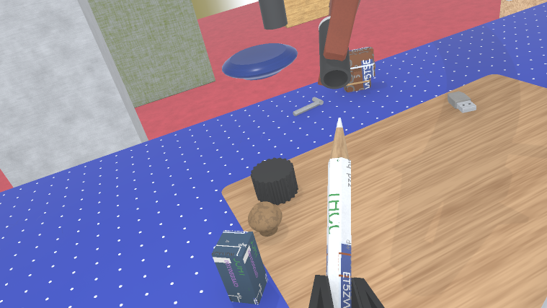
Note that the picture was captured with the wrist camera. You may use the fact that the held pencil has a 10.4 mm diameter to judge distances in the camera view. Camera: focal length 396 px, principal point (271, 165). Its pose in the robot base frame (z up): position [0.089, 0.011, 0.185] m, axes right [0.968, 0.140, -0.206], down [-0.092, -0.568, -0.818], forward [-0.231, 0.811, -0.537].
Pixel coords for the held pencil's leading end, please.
(339, 118)
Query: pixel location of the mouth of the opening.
(335, 78)
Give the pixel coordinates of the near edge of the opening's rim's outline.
(335, 70)
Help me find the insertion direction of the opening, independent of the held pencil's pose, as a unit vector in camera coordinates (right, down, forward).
[0.04, -0.86, 0.50]
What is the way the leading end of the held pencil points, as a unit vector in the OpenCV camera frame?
[0.06, -0.94, 0.34]
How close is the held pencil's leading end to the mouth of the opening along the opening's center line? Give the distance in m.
0.0203 m
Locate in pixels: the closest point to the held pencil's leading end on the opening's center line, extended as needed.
(337, 113)
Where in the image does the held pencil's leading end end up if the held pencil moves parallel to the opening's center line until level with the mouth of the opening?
(337, 84)
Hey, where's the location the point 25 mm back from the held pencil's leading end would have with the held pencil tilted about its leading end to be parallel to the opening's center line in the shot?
(342, 165)
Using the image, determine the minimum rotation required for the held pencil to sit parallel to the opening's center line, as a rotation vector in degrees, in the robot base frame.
[-10, -2, 4]
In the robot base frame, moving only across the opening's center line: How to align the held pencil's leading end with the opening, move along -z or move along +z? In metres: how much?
0.0035 m +z
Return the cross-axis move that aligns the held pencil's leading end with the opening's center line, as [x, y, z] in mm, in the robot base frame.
[-0.5, -1.7, 3.5]
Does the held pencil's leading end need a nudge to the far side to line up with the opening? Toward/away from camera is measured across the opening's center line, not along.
no
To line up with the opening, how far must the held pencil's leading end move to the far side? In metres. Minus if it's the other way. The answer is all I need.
-0.0038
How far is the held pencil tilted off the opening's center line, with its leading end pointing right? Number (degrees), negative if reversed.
3.4
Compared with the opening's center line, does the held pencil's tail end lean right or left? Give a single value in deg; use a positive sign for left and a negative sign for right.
3.4
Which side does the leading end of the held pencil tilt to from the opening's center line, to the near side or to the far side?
near side
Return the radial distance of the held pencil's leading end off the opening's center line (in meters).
0.0039
